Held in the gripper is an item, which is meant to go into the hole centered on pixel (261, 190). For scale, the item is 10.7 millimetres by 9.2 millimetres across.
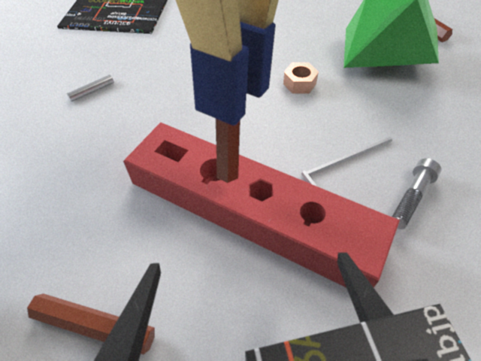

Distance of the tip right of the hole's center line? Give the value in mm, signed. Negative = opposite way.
-15.1

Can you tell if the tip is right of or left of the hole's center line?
Left

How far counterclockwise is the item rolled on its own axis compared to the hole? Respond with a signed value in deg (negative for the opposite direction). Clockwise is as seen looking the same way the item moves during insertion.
-1

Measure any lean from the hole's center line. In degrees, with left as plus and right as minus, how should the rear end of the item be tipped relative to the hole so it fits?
+3°

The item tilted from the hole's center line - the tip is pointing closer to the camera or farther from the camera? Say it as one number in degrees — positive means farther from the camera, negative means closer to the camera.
-4

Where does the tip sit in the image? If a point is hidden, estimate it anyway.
[227, 174]

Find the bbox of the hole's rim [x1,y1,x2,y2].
[249, 179, 273, 200]

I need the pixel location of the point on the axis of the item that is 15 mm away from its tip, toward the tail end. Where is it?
[227, 150]

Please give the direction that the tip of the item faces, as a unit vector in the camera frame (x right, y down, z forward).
[-0.03, 0.65, 0.76]

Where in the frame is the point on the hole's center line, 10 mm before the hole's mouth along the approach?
[262, 176]

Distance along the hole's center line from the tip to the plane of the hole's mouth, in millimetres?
11.9 mm

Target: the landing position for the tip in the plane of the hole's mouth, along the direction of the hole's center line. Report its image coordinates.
[228, 190]
